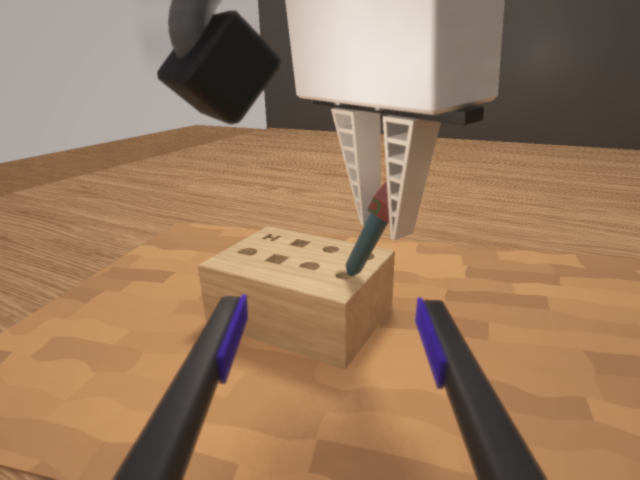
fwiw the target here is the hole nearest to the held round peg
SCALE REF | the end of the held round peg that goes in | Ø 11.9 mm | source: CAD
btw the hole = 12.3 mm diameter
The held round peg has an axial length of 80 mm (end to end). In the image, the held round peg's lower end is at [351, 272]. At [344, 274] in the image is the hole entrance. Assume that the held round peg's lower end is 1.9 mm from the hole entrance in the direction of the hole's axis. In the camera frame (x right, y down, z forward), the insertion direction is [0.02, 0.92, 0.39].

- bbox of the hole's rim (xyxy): [335, 270, 353, 278]
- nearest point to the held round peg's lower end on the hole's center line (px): [344, 271]
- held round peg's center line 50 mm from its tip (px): [374, 228]
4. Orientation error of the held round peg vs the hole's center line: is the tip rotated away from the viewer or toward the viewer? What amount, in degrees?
away, 29.8°
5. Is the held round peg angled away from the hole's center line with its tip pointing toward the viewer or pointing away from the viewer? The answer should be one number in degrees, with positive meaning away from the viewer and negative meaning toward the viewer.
29.8
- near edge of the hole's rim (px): [344, 278]
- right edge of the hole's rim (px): [353, 274]
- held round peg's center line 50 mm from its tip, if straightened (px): [351, 202]
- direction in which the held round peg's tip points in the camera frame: [-0.22, 0.58, 0.78]
